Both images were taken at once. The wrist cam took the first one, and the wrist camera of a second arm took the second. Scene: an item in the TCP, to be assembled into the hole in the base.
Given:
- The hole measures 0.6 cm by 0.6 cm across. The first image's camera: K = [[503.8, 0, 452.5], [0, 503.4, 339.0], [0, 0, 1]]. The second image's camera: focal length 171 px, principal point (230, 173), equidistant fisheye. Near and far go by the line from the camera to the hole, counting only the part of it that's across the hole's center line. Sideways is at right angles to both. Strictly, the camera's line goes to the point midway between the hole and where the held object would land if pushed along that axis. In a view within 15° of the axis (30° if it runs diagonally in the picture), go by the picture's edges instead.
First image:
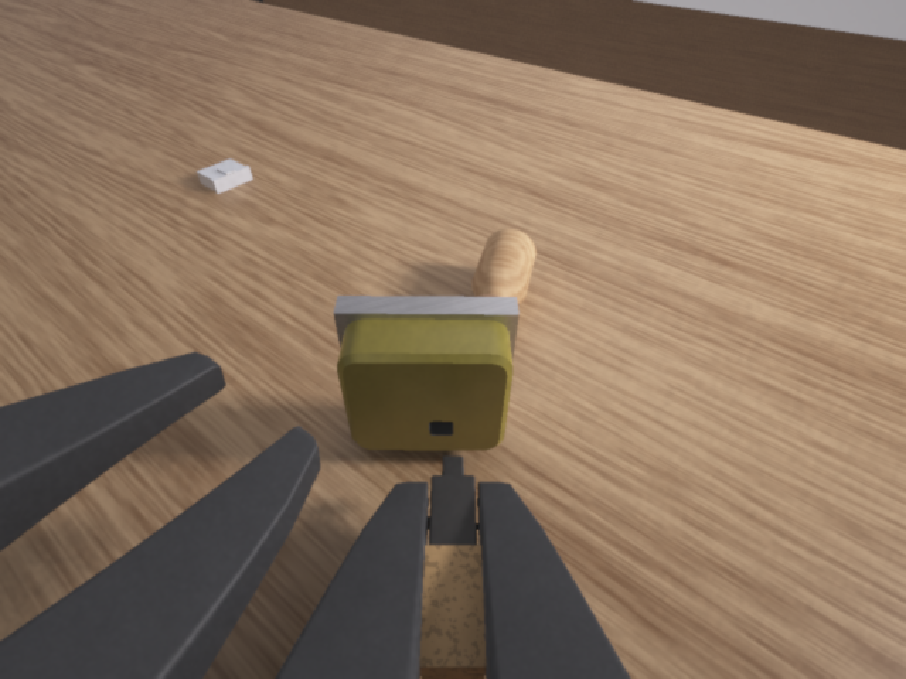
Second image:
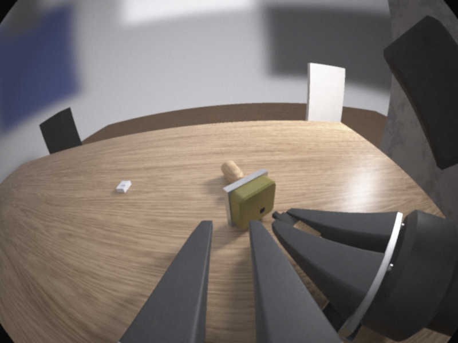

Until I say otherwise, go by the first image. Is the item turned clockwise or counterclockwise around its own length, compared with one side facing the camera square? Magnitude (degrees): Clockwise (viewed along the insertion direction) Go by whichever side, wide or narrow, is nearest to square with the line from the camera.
Unclear from this view: somewhere between 7° clockwise and 22° counterclockwise. I'd look again from closer, or from another side.
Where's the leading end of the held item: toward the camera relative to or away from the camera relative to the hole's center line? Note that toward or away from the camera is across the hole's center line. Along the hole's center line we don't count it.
Toward
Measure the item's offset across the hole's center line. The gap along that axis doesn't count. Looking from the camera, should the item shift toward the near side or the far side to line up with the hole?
Far side
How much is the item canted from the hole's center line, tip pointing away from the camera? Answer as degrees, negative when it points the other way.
4
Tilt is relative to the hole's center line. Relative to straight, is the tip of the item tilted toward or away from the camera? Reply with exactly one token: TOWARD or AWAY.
AWAY
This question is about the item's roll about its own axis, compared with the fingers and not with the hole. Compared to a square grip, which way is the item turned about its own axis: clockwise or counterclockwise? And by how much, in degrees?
Hard to tell from this view: somewhere between 4° clockwise and 24° counterclockwise. I'd look again from closer, or from another side.
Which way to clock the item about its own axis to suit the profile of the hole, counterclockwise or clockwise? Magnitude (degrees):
Hard to tell from this view: probably between 12° clockwise and 17° counterclockwise. I'd look again from closer, or from another side.
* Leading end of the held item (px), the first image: (453, 462)
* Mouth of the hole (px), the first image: (441, 428)
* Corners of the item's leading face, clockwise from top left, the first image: (442, 455), (463, 455), (463, 468), (442, 468)
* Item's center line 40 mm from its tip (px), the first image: (452, 640)
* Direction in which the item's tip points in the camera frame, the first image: [0.00, -0.65, 0.76]
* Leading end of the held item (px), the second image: (273, 214)
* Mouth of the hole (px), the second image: (262, 210)
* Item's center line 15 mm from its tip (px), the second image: (286, 222)
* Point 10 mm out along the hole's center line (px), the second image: (270, 216)
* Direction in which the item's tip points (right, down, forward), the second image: [-0.58, -0.35, 0.74]
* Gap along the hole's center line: 11.5 mm
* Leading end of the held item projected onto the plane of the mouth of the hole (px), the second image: (264, 207)
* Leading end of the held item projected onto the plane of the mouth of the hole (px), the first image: (453, 424)
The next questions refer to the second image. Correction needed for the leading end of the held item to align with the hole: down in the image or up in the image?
Down
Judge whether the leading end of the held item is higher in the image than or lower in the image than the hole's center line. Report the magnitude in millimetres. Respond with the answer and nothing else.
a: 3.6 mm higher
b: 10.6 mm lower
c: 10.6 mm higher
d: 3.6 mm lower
a
